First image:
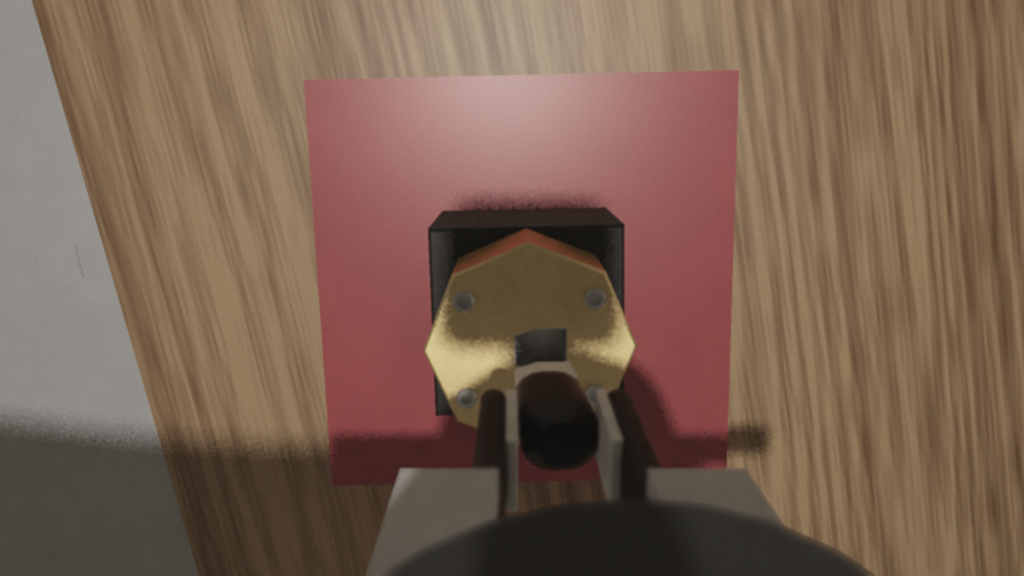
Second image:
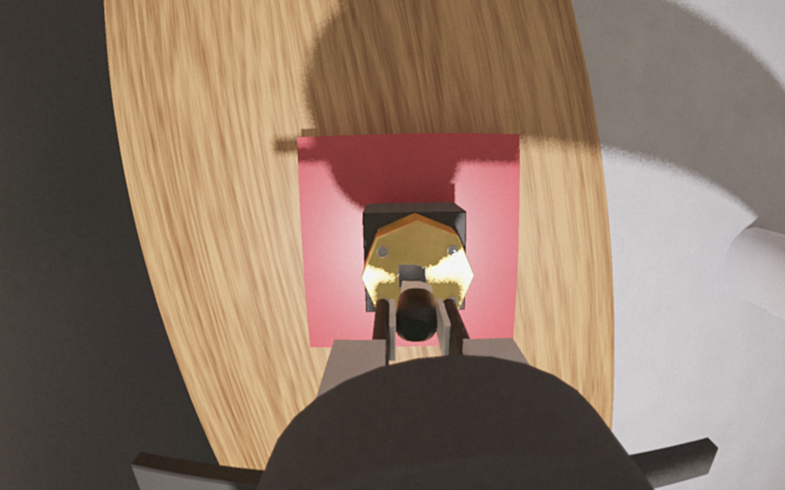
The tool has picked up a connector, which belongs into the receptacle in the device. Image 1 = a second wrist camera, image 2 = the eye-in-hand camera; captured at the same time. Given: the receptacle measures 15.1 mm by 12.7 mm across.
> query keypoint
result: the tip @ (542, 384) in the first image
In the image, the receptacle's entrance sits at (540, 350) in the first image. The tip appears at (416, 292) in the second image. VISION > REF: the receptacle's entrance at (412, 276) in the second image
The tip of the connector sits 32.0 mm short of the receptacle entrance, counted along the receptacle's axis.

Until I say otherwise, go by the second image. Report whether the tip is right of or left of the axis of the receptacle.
Right
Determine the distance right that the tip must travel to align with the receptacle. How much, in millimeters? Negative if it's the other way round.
-0.8
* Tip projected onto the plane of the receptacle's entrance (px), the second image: (413, 275)
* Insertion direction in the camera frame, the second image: [0.00, -0.20, 0.98]
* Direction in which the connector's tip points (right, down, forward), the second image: [0.06, -0.23, 0.97]
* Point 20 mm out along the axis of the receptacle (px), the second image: (414, 286)
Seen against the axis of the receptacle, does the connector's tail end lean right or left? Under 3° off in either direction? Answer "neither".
Left
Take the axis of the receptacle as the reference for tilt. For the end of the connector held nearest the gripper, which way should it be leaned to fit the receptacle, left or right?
right
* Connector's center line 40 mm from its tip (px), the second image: (415, 325)
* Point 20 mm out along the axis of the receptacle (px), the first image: (543, 369)
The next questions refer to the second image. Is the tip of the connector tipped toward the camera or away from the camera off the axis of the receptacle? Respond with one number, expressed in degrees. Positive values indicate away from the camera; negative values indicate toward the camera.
-1
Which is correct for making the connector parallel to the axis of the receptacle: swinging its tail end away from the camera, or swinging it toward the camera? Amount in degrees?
Toward, 1°
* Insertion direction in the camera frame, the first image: [0.00, -0.20, 0.98]
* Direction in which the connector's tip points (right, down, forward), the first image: [-0.06, -0.16, 0.98]
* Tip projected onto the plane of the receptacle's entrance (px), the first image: (538, 350)
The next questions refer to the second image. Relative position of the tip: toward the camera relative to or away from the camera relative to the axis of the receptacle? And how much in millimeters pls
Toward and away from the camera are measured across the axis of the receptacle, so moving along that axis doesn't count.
Toward, 0.1 mm
